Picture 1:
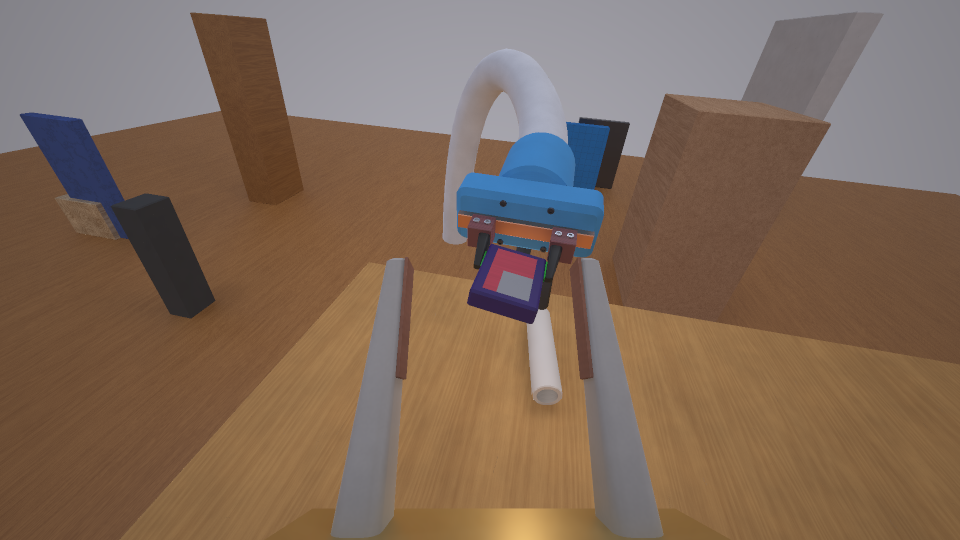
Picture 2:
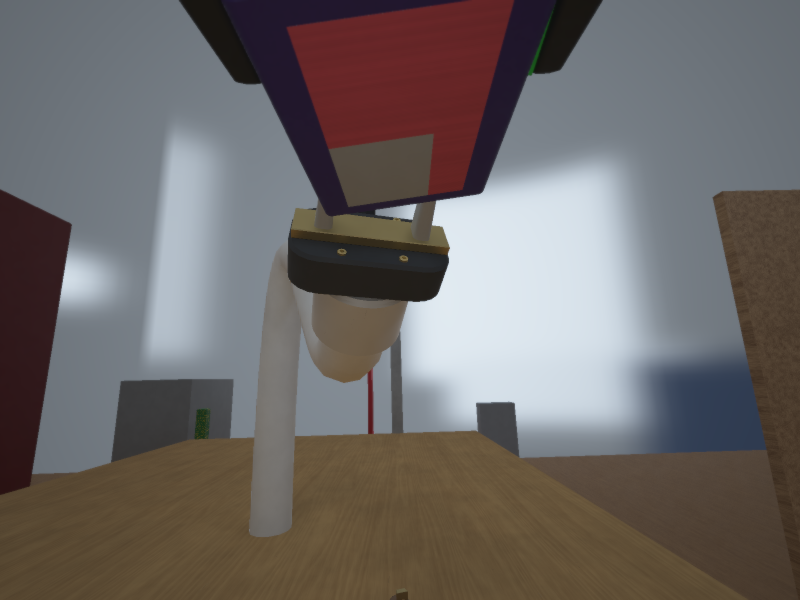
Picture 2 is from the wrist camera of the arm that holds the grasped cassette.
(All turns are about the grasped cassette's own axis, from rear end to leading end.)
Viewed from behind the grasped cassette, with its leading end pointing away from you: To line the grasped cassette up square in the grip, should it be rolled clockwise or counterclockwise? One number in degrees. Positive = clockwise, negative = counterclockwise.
7.0
